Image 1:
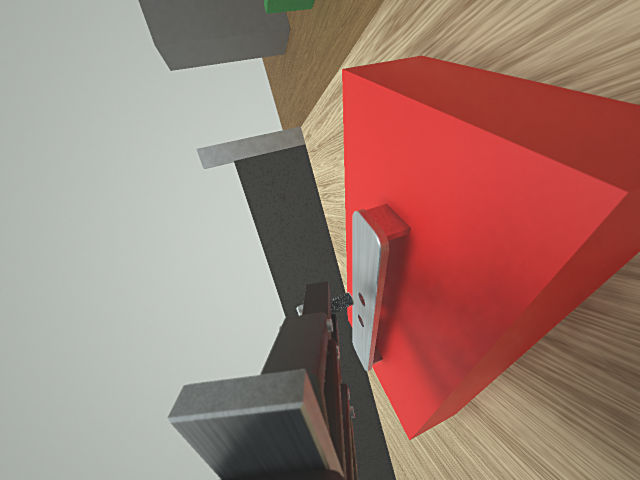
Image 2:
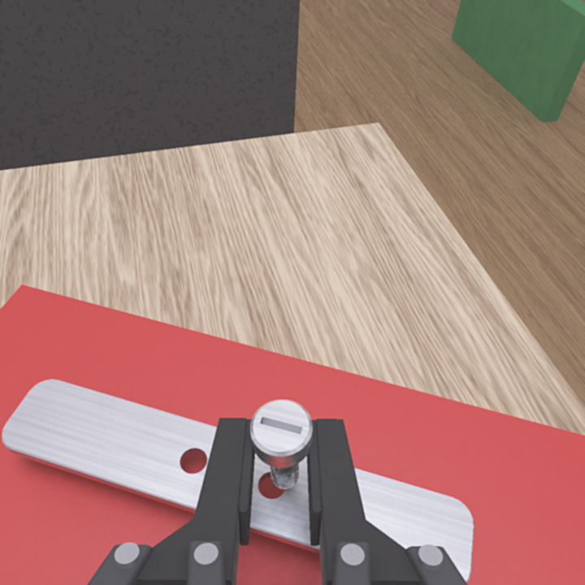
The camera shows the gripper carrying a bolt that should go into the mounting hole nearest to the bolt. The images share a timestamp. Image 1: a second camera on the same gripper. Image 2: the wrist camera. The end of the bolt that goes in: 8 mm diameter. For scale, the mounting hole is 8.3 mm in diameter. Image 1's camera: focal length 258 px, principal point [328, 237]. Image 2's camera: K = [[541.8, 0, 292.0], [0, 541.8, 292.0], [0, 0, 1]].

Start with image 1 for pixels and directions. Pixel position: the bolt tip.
[351, 298]
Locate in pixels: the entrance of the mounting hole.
[361, 299]
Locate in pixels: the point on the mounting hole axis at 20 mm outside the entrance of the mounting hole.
[329, 312]
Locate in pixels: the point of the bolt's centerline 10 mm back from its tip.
[335, 305]
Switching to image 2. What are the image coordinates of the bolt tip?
[285, 476]
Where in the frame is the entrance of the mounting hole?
[271, 485]
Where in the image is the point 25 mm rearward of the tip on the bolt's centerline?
[281, 434]
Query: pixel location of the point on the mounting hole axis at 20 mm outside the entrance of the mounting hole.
[272, 454]
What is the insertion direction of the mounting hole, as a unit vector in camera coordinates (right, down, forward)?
[-0.04, 0.67, 0.75]
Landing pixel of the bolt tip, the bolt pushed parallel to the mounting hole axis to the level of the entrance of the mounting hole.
[284, 484]
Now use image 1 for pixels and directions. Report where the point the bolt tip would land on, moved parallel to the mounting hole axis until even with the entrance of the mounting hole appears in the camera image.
[361, 294]
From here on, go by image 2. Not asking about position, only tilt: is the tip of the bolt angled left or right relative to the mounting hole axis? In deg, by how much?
Right, 3.6 degrees
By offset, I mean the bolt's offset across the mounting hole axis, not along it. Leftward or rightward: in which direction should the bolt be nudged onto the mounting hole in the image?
Leftward
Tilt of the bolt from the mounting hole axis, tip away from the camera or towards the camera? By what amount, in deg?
Away, 0.2 degrees
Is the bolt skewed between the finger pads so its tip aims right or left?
Right
